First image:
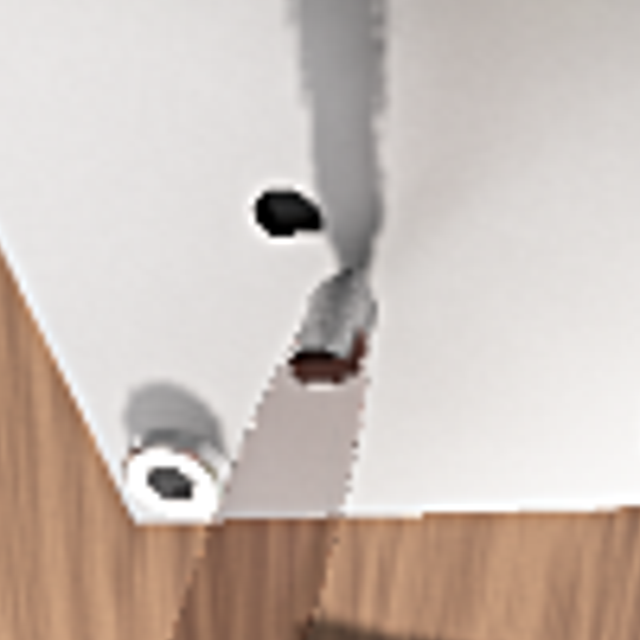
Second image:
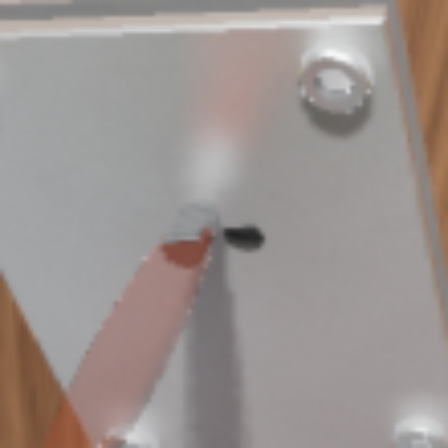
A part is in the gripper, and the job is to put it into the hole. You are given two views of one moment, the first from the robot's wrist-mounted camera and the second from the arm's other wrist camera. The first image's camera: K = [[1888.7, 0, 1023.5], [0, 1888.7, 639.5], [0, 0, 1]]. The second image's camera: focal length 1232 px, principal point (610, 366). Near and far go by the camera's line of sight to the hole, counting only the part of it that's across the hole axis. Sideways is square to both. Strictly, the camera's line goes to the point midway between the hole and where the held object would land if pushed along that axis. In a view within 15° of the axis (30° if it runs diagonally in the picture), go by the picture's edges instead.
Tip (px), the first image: (353, 278)
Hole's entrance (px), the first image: (289, 217)
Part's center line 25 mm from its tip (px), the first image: (260, 570)
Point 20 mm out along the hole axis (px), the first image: (189, 410)
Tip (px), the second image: (205, 205)
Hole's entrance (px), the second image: (243, 236)
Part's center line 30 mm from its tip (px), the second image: (113, 386)
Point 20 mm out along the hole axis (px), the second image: (200, 369)
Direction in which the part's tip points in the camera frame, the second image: [0.01, -0.62, 0.78]
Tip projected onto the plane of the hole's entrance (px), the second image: (206, 203)
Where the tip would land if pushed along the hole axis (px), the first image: (353, 276)
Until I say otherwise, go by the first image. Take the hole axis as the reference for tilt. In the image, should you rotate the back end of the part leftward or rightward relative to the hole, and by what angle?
Leftward, 4°
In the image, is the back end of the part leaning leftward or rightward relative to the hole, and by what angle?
Rightward, 4°
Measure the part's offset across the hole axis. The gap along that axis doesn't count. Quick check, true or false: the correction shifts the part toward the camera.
True
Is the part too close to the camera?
No.
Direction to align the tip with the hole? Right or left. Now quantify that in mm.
Left, 5.0 mm
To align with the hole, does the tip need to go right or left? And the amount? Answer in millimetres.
Left, 5.0 mm
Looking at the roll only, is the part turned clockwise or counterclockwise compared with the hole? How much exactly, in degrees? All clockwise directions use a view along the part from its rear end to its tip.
Unclear from this view: probably between 9° clockwise and 21° counterclockwise. A closer look or another angle would help.
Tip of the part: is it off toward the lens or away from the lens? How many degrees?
Toward the lens, 6°
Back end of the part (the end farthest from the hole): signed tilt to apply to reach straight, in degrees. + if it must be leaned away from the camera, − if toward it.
-6°
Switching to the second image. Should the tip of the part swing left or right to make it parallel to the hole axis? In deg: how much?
Left, 4°
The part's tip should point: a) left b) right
a
